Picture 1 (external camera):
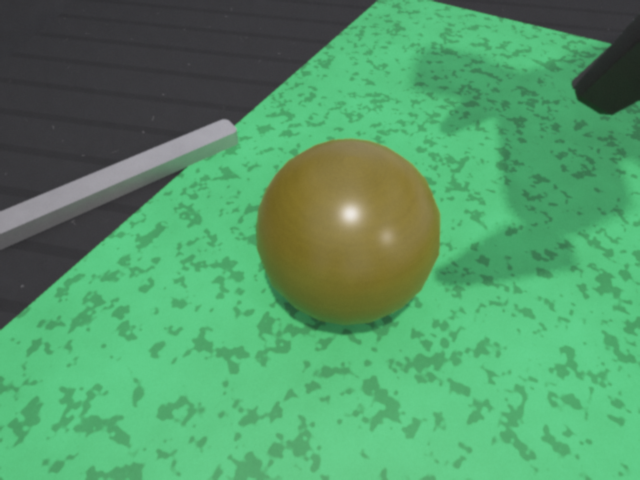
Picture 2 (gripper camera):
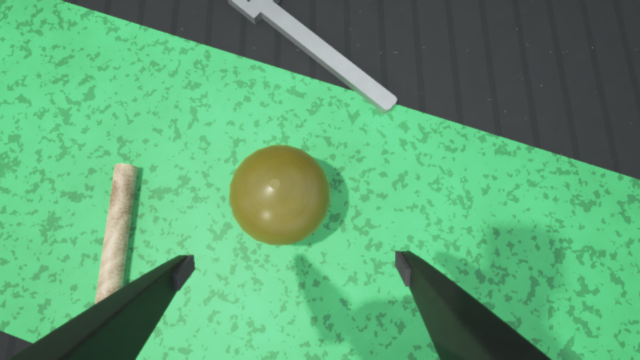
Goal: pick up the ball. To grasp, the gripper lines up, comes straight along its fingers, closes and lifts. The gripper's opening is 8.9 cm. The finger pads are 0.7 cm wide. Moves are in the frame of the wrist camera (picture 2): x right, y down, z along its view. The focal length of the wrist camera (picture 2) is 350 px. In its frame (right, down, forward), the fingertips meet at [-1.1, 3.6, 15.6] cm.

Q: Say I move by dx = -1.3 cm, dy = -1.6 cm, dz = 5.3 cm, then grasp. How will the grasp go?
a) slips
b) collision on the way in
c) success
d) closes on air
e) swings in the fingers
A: d
